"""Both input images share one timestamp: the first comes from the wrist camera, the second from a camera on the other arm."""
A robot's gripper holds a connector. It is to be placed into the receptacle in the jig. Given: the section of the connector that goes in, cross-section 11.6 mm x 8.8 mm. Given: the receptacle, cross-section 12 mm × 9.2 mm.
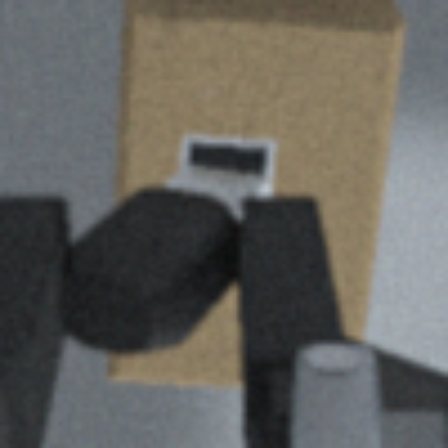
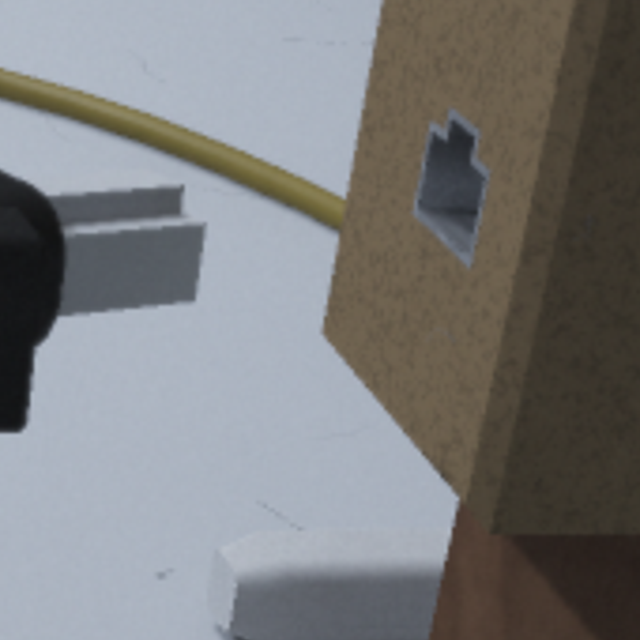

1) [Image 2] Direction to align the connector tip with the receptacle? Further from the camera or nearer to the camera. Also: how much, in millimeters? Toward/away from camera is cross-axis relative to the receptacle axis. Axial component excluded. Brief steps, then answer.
Image 2: leading end at [159, 242], receptacle at [450, 192]
Image 1: leading end at [228, 195], receptacle at [227, 166]
Let g be the gap along the axis, d the offset away from image 2's camera, and s the offset downward in image 2
s ≈ 4.9 mm
In image 2 it looks 23.2 mm out along the axis: 0.92 g + 0.4 d = 23.2
In image 1 it looks 0.0 mm across the axis (right is positive): 0.97 d - 0.23 s = 0.0
Solving: g = 24.7 mm, d = 1.2 mm
Answer: nearer, 1.2 mm
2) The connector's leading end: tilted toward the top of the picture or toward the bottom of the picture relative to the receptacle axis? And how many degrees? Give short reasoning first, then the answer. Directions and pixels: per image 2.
Leading end at [159, 242]
10 mm back along its center line: [60, 251]
If it were straight, that would be at [41, 238]
The difference has a component of 11.6 px toward the bottom of the picture
At about 12.49 px/mm, that's 11.6 / 12.49 = 0.9 mm
Its rear end leans asin(0.9 / 10) = 5° that way, so its leading end points toward the top of the picture
Answer: up, 5 degrees
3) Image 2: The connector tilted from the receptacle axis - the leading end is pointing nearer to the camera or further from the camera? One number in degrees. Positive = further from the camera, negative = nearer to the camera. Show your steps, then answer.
If it were straight, the connector would be seen about 73° from end-on
It's seen about 52° from end-on
Its rear end leans 73 - 52 = 21° nearer to the camera, so its leading end points further from the camera
Answer: +21
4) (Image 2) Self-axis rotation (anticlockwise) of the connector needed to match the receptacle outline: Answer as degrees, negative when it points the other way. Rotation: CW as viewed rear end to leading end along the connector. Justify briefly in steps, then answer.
Across its leading end, its midline runs from [152, 293] to [166, 190]
Matched to the receptacle, that would run from [150, 292] to [168, 191]
So it's rolled about 4° anticlockwise
Answer: -4
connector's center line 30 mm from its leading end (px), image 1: [129, 290]
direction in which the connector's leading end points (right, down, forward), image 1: [0.37, -0.41, 0.84]
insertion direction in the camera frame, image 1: [0.00, -0.43, 0.90]
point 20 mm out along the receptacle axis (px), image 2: [223, 184]
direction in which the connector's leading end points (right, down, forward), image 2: [0.83, -0.14, 0.54]
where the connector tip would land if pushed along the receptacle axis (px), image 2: [441, 251]
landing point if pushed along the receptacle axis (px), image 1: [226, 133]
